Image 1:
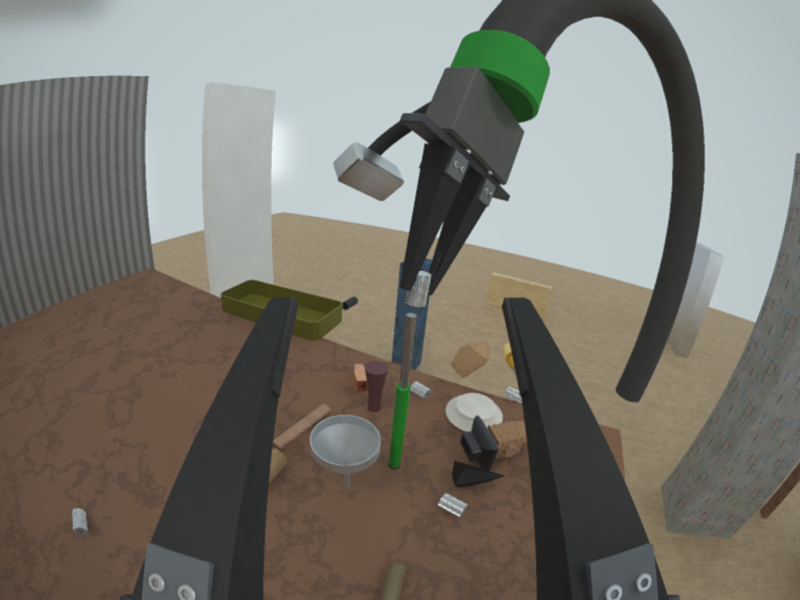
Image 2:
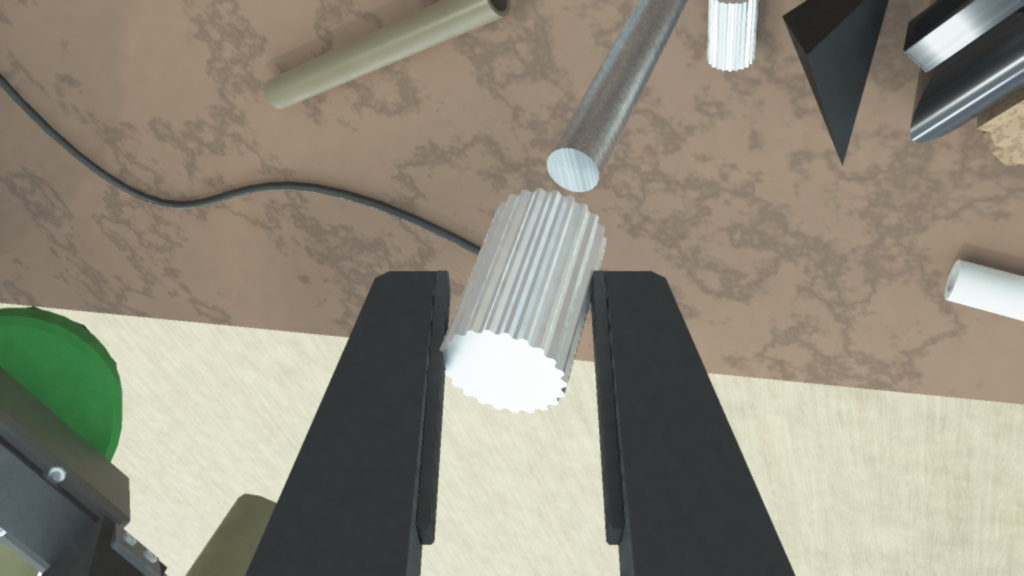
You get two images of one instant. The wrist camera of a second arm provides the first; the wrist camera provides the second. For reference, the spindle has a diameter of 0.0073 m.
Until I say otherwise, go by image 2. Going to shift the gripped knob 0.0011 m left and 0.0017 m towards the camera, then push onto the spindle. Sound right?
Not yet. Swing the gripped knob's back end 6° left and 2° away from the camera, pivoting on its leading end. Then make that move, and guide it straight on.
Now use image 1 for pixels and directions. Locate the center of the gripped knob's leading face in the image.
[415, 303]
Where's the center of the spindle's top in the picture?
[411, 315]
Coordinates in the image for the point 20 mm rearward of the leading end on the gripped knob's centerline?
[420, 276]
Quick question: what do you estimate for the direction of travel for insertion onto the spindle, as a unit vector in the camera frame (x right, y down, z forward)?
[-0.08, 0.91, 0.40]
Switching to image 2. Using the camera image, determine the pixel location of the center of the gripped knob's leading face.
[549, 232]
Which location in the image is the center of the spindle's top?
[572, 170]
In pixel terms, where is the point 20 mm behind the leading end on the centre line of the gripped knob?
[508, 354]
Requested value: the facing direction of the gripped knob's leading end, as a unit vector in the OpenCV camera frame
[0.26, -0.72, 0.64]
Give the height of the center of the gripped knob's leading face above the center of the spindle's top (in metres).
0.0100 m
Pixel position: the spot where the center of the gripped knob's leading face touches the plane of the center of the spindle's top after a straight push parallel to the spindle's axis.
[575, 182]
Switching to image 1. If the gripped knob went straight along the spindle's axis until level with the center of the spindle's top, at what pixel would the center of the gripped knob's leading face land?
[413, 316]
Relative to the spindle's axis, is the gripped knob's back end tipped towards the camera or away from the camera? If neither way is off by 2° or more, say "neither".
away
